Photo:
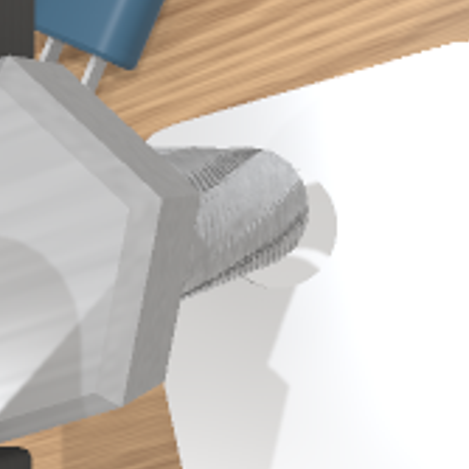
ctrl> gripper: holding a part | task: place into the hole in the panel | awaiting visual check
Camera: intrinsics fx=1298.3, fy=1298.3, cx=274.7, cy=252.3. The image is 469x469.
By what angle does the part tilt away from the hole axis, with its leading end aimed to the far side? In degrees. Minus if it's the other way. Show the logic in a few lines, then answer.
Leading end at (251, 207)
50 mm back along its center line: (161, 225)
If it were straight, that would be at (144, 173)
The difference has a component of 29.9 px to the near side
At about 7.38 px/mm, that's 29.9 / 7.38 = 4.1 mm
Its tail end leans asin(4.1 / 50) = 5° that way, so its leading end points to the far side
=> 5

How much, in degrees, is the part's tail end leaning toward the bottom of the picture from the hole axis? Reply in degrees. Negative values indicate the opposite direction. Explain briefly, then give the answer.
Leading end at (251, 207)
50 mm back along its center line: (161, 225)
If it were straight, that would be at (144, 173)
The difference has a component of 44.8 px toward the bottom of the picture
At about 7.86 px/mm, that's 44.8 / 7.86 = 5.7 mm
Its tail end leans asin(5.7 / 50) = 7° that way, so its leading end points toward the top of the picture
=> 7

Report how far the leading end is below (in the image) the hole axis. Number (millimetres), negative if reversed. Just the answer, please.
-2.0
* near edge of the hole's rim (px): (334, 244)
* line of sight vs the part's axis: 14°
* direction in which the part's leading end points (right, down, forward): [0.21, -0.08, 0.97]
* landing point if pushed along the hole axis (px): (272, 213)
